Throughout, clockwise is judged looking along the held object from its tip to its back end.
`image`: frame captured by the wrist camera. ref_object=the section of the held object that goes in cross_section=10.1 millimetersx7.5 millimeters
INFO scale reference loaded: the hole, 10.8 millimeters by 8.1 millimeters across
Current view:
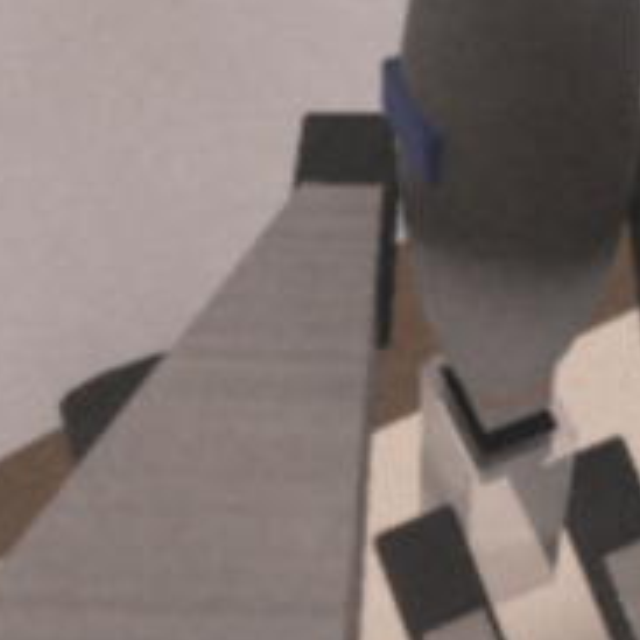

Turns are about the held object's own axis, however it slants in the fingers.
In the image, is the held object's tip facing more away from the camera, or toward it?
Away

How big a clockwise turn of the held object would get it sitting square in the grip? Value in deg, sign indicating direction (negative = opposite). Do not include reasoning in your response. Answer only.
-25
